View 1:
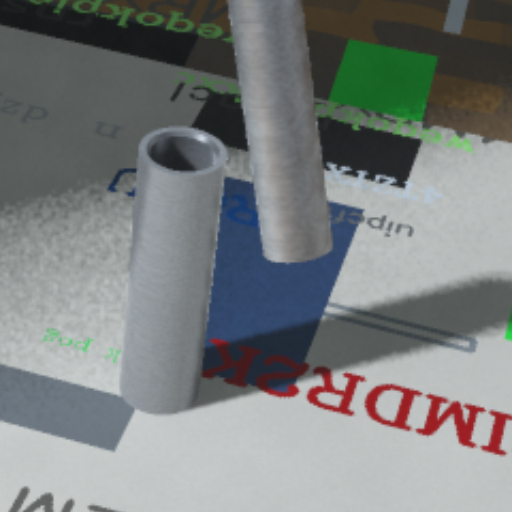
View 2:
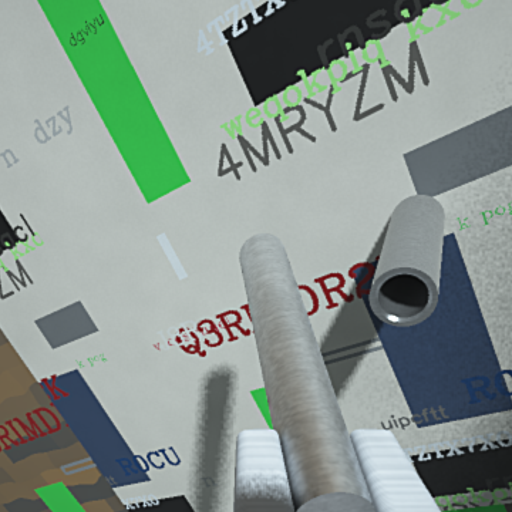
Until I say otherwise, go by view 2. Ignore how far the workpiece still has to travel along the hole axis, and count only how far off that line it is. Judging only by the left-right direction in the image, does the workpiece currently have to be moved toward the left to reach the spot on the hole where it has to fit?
No

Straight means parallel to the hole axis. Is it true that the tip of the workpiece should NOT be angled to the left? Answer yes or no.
yes

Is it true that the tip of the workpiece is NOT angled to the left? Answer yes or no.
no

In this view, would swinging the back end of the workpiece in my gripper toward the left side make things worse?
No
